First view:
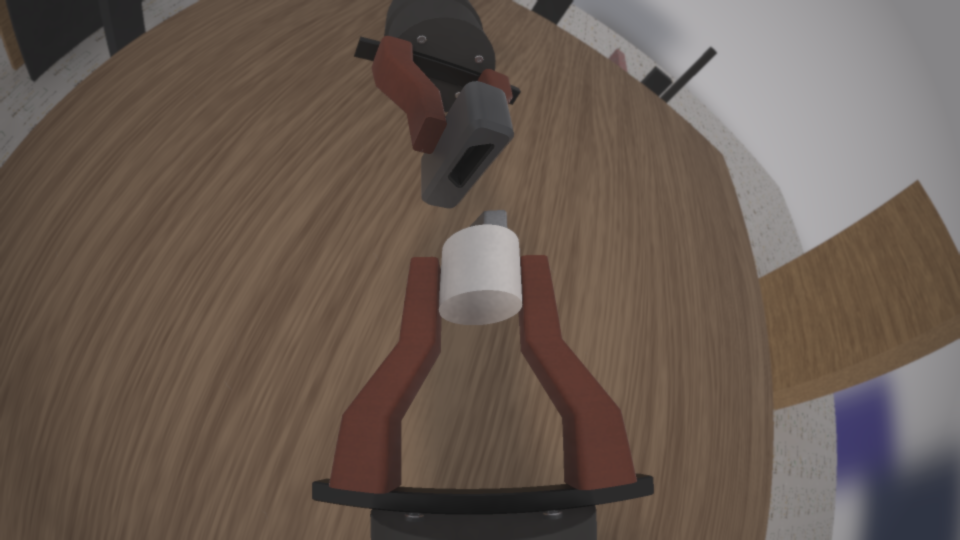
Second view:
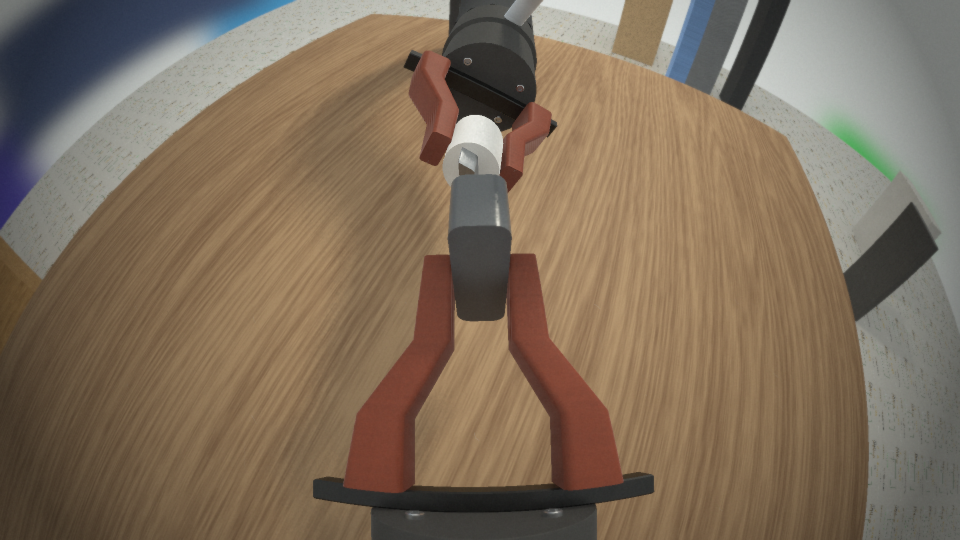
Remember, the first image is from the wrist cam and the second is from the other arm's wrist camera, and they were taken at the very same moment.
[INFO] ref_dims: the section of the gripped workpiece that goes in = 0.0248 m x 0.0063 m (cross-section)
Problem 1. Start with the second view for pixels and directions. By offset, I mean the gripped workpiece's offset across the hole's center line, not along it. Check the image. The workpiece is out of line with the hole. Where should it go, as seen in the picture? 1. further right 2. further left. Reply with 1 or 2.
1

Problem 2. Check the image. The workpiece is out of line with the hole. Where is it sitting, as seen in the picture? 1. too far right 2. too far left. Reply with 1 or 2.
2

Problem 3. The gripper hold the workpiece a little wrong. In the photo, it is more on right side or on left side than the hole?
Left side

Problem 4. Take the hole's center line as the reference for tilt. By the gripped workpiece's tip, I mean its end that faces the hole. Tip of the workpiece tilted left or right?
Left

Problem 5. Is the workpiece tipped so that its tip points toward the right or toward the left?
Its tip points toward the left.

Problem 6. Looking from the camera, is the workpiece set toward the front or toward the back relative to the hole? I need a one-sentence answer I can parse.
It is set toward the back.

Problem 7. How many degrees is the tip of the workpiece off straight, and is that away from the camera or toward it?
2°, away from the camera

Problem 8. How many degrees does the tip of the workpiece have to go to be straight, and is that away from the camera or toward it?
2°, toward the camera

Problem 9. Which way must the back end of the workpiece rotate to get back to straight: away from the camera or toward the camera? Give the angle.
Away from the camera, 2°
